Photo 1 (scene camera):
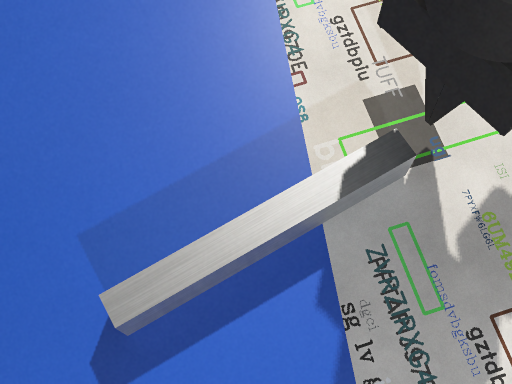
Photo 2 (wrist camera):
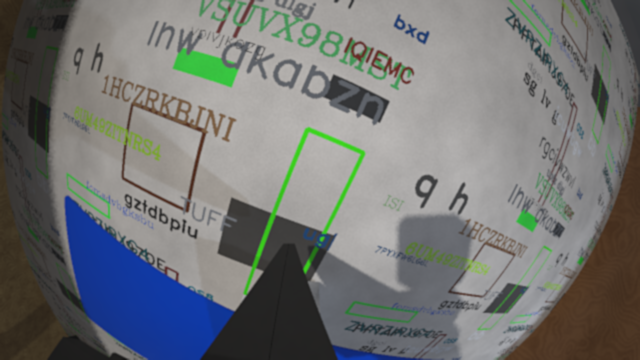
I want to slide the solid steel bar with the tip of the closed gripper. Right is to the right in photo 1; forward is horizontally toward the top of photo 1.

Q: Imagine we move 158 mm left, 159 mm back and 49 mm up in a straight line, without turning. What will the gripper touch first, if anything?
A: The solid steel bar
